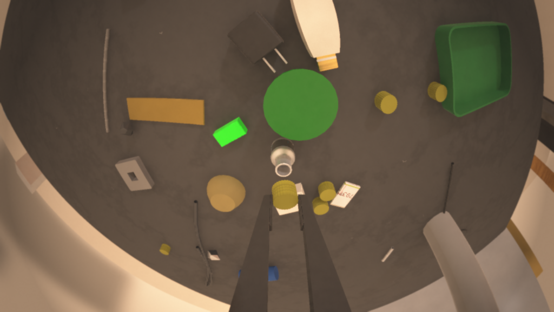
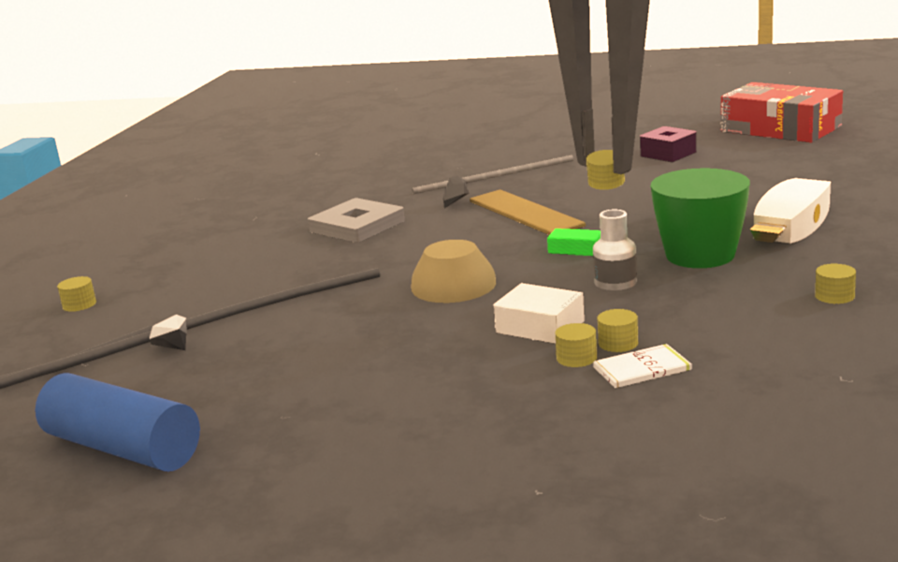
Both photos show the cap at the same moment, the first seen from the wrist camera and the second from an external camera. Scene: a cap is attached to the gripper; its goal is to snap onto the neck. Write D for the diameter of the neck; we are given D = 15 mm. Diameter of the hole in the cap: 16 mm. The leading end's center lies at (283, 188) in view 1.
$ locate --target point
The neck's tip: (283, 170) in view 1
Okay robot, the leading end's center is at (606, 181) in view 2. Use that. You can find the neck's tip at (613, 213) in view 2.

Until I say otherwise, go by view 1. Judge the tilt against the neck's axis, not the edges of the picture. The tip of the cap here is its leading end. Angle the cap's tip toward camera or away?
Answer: away

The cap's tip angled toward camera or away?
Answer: toward

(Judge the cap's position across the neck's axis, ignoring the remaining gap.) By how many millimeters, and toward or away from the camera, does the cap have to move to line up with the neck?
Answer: 4 mm toward the camera.

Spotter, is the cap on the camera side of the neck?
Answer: No

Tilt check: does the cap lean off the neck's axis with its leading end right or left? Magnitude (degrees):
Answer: 4 degrees left

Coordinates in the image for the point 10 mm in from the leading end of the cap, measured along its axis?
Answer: (285, 197)

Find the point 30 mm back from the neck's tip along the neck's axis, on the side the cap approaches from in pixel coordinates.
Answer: (284, 193)

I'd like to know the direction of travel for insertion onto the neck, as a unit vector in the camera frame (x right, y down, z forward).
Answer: [0.00, -0.53, 0.85]

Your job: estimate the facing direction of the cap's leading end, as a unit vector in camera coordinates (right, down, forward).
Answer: [-0.08, -0.63, 0.78]

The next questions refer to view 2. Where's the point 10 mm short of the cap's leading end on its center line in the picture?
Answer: (605, 165)

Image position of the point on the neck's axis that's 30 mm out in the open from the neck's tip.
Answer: (611, 162)

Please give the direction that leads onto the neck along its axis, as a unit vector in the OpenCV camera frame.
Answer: [0.09, 0.92, 0.39]

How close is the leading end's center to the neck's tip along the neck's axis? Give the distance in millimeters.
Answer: 20 mm

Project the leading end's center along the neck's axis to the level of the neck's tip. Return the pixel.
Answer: (607, 215)

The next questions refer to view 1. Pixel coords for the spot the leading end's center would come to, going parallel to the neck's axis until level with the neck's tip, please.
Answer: (283, 173)

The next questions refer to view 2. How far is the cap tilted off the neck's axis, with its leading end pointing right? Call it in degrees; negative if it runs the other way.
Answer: 2
